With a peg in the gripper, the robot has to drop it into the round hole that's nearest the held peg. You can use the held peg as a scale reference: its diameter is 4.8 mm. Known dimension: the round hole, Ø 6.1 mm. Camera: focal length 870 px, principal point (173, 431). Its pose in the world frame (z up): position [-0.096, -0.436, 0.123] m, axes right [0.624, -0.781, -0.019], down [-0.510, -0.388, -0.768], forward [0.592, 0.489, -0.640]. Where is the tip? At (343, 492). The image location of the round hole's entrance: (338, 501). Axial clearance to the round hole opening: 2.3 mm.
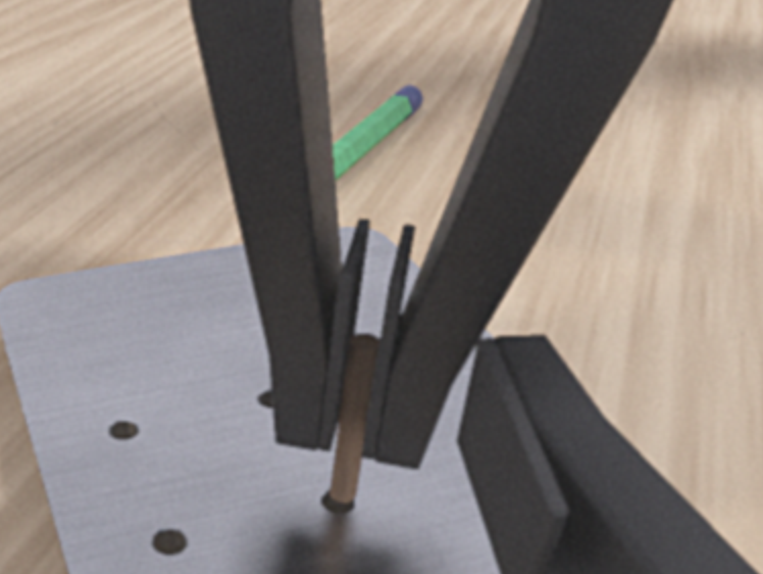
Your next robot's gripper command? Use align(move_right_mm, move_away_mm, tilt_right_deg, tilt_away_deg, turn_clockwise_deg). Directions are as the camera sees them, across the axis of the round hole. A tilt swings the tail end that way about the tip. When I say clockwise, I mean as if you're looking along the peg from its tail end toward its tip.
align(-0.6, 0.0, 0, 0, 0)
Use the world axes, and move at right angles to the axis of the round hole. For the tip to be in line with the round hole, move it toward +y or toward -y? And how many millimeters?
+y, 1 mm
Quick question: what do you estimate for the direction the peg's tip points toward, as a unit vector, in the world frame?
[0.00, 0.00, -1.00]
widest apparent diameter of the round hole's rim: 35 px
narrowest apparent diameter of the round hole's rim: 23 px
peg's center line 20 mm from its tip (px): (356, 403)
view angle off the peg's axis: 46.8°
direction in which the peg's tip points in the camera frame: [0.02, 0.77, 0.64]
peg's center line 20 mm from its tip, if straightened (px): (356, 403)
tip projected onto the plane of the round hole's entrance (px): (341, 501)
